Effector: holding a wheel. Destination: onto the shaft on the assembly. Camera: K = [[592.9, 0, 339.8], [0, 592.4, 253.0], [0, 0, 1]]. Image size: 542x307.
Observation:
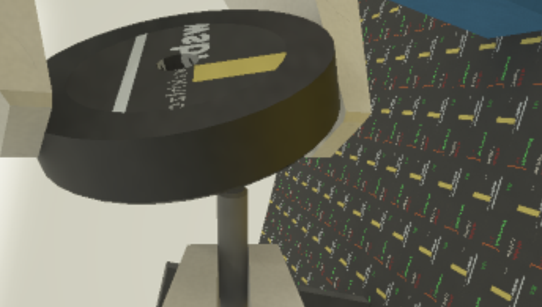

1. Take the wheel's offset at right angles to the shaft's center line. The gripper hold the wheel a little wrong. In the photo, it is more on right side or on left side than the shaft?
Left side
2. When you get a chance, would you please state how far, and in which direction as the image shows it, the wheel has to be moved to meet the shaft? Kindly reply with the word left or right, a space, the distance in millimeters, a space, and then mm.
right 6 mm
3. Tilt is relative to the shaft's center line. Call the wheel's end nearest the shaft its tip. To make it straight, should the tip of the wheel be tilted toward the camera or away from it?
The tip should be tilted 5° toward the camera.
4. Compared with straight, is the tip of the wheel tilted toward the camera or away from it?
The tip is tilted 5° away from the camera.
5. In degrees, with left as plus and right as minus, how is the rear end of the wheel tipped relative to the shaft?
+11°
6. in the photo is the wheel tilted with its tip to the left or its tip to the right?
right
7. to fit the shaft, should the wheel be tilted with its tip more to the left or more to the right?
left
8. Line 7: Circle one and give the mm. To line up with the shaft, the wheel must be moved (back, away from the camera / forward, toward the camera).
Back, away from the camera, 4 mm
